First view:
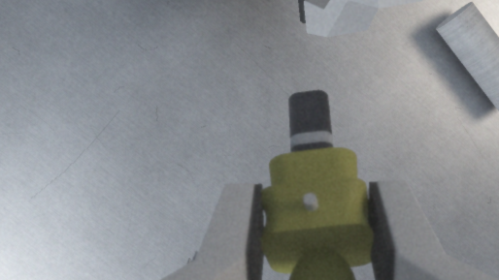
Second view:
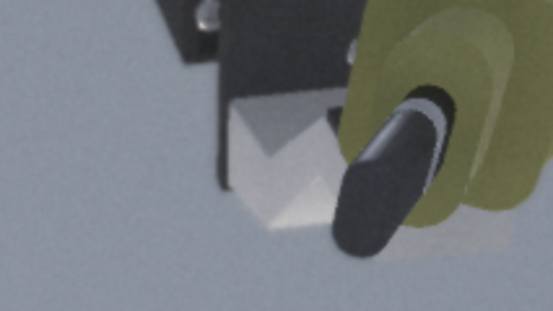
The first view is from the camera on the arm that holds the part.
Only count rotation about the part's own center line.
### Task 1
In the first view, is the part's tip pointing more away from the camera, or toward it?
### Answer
Away

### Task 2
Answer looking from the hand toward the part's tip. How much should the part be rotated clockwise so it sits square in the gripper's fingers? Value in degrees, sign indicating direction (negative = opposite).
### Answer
8
